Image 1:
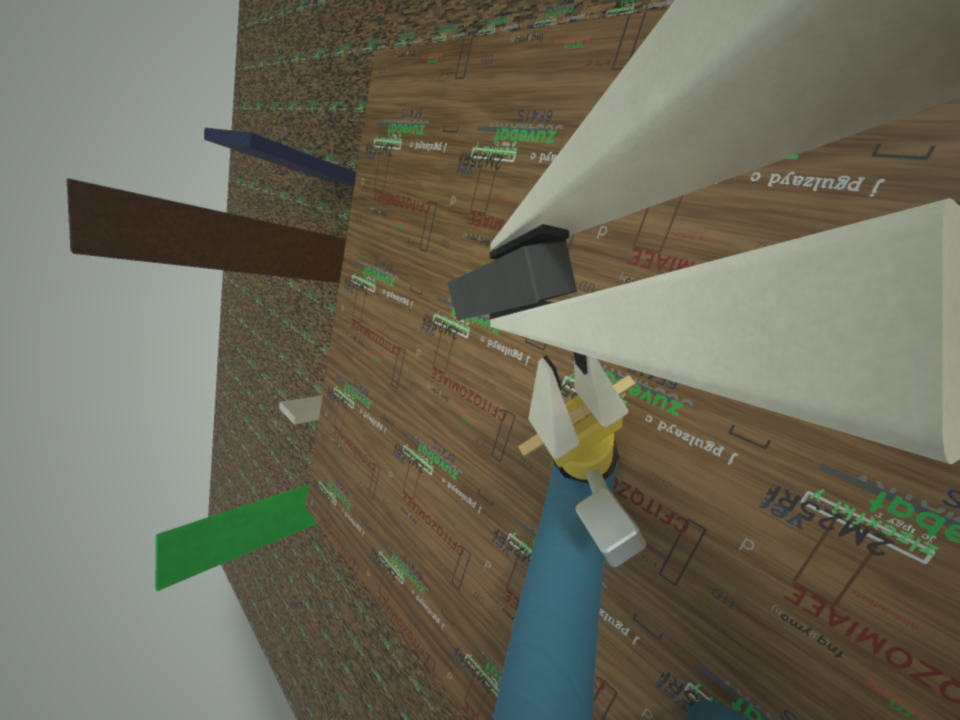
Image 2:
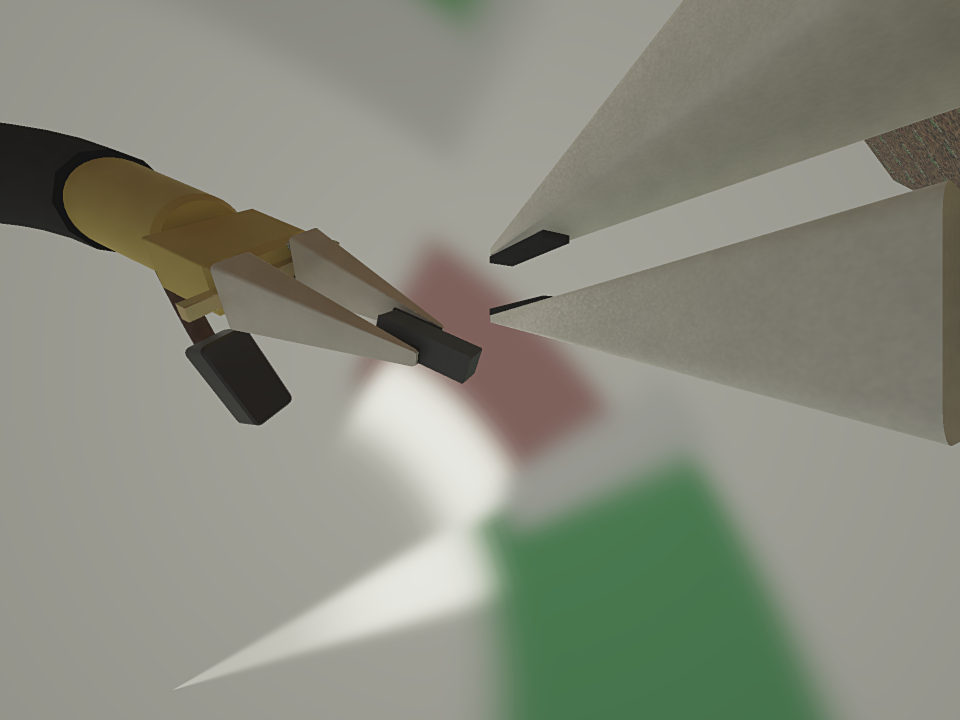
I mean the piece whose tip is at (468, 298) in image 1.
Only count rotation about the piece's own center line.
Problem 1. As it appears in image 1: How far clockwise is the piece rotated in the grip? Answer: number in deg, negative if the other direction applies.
-17
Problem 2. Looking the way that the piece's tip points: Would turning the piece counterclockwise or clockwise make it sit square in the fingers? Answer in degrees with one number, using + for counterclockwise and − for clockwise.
-17
